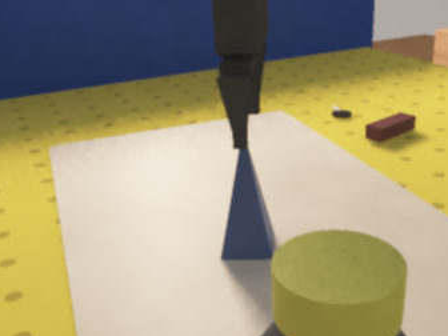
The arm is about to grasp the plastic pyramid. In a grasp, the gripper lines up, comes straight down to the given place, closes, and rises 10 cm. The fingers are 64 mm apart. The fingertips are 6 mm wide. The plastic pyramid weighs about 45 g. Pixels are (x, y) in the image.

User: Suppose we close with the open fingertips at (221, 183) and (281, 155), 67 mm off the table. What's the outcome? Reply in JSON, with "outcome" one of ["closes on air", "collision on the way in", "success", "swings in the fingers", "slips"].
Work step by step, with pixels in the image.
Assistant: Way in: clear.
The fingers overlap it by 9 mm from their tips.
They meet a corner or a slope.
That's too steep for friction to hold.
Answer: {"outcome": "slips"}
